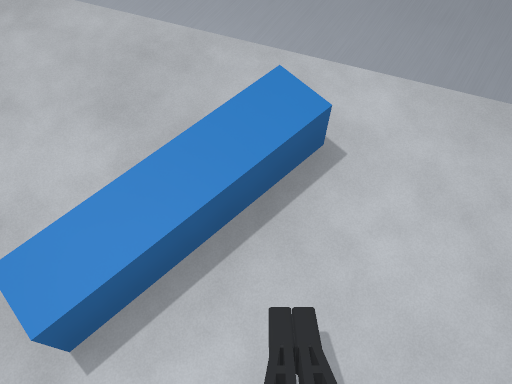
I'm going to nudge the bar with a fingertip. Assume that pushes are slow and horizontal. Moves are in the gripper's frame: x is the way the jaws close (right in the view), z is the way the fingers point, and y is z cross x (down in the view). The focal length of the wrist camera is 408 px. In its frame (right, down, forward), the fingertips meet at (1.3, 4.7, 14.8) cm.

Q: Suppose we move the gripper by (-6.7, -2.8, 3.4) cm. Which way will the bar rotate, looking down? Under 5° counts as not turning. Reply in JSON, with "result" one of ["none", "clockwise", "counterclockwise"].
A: {"result": "clockwise"}

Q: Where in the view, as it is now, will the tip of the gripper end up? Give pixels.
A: (124, 211)

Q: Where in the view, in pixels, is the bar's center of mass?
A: (183, 196)

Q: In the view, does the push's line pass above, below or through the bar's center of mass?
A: Below it

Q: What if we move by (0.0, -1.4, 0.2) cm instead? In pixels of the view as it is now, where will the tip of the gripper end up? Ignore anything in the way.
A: (291, 283)

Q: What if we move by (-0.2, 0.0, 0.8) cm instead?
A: (284, 306)
